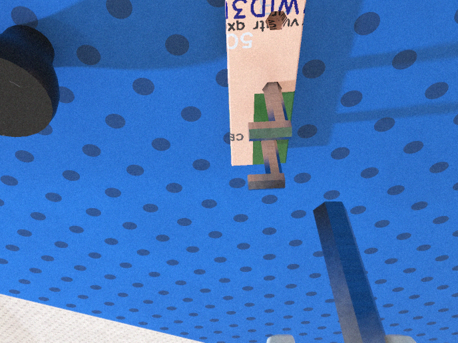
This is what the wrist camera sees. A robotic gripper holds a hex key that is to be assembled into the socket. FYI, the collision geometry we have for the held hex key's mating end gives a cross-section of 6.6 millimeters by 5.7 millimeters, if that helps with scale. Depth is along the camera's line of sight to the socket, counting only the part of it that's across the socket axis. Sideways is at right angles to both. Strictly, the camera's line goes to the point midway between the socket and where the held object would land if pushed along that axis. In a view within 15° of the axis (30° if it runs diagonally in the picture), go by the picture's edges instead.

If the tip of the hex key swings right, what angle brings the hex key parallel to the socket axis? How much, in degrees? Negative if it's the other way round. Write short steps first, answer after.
Tip at [329, 208]
20 mm back along its center line: [358, 314]
If it were straight, that would be at [358, 314]
The difference has a component of 0.0 px right
At about 6.65 px/mm, that's 0.0 / 6.65 = 0.0 mm
Its tail end leans asin(0.0 / 20) = 0° that way
So: 0
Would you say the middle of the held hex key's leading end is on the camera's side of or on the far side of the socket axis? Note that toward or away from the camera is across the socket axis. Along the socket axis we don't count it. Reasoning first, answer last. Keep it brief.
Tip at [329, 208], socket at [276, 20]
Gap along the axis ≈ 70.8 mm
Pushed straight in, it lands at [279, 27]
Its miss has a component of 7.0 px away from the camera
Scale that way ≈ 2.77 px/mm
Offset = 7.0 / 2.77 = 2.5 mm
So: Far side
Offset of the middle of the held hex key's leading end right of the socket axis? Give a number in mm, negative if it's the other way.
0.2
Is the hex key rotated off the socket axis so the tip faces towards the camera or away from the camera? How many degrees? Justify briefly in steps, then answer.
If it were straight, the hex key would be seen about 58° from end-on
It's seen about 58° from end-on
Its tail end leans 58 - 58 = 0°
So: 0°
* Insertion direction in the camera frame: [0.00, -0.73, 0.69]
